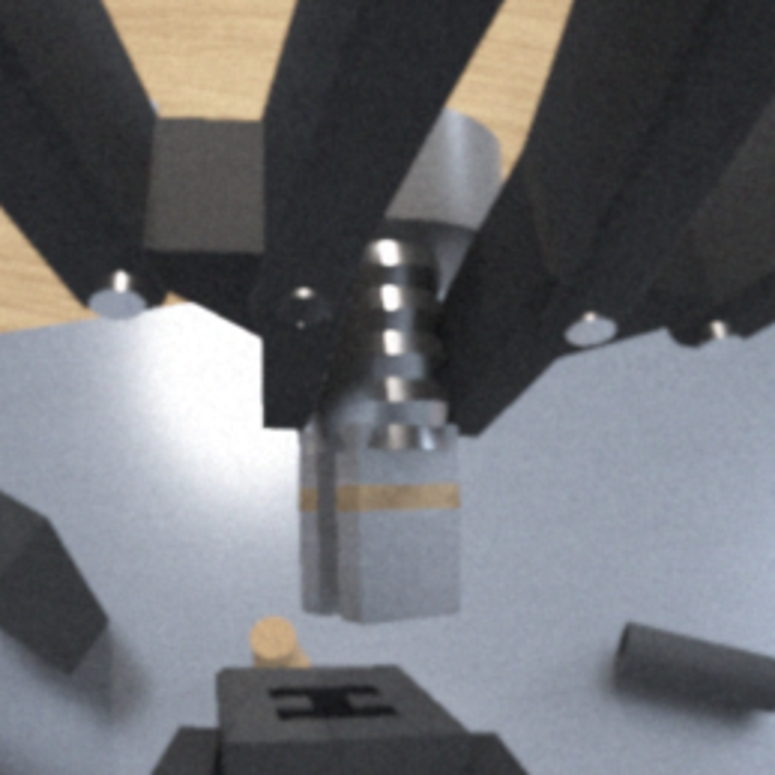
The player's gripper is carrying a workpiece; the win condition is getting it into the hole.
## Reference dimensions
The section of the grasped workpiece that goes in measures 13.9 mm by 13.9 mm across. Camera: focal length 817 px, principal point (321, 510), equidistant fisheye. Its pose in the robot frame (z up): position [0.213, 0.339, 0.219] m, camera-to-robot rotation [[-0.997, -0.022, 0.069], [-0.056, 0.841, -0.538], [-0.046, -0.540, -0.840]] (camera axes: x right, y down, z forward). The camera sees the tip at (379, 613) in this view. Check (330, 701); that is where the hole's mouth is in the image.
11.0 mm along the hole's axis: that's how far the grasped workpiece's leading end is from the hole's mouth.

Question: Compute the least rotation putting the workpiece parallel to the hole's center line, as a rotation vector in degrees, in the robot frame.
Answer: [-2, -2, -2]
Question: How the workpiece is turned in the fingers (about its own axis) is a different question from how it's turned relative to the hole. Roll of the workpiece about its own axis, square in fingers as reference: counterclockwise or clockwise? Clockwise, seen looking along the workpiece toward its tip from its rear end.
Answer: Counterclockwise
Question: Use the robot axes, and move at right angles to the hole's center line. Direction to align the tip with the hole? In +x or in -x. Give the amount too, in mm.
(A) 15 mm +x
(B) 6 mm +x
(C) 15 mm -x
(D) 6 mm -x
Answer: B
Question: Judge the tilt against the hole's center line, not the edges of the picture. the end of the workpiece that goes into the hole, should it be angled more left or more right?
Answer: left
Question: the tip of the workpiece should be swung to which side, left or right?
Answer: left
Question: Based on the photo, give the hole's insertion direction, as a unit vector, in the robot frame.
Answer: [0.00, 0.82, -0.58]
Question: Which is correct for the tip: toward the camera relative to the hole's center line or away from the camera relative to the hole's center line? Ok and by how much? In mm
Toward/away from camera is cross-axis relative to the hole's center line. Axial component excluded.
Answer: Away, 1 mm
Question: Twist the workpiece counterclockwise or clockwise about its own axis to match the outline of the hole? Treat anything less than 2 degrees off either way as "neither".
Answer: Clockwise
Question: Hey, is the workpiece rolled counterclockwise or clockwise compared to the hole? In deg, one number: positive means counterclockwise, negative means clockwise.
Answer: 20
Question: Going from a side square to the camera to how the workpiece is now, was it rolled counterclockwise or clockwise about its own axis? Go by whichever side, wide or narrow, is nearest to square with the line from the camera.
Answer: Counterclockwise
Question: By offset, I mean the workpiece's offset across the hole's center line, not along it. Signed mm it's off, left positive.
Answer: -6 mm
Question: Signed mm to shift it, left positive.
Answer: 6 mm
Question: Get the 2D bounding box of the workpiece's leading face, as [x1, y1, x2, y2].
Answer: [305, 604, 457, 623]
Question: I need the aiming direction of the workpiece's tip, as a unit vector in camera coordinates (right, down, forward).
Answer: [0.02, 1.00, 0.01]
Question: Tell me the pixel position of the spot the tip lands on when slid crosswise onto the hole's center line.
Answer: (332, 613)
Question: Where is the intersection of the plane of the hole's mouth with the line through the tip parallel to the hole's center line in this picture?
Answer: (377, 701)
